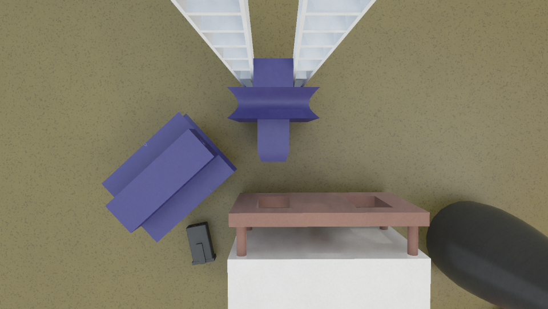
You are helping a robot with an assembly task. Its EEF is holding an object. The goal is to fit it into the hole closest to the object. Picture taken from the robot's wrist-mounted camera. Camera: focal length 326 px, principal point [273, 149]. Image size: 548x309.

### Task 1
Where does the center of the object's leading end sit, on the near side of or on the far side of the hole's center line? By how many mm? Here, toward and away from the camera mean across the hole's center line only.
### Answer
Unclear from this view: somewhere between 1.0 mm to the near side and 11.0 mm to the far side. I'd look again from closer, or from another side.

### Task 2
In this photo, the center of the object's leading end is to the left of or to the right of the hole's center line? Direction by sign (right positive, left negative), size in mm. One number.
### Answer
-0.3

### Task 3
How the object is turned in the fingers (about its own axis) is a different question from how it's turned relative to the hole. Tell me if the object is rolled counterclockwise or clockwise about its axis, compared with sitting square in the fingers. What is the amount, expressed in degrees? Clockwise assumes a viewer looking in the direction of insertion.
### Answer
0 degrees
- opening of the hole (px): [274, 201]
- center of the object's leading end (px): [273, 160]
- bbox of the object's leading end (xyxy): [261, 158, 285, 161]
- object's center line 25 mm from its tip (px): [273, 115]
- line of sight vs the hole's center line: 78 degrees
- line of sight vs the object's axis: 85 degrees
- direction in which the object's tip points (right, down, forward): [0.00, 1.00, 0.05]
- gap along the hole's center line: 23.1 mm
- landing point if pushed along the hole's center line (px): [273, 200]
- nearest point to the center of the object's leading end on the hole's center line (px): [273, 160]
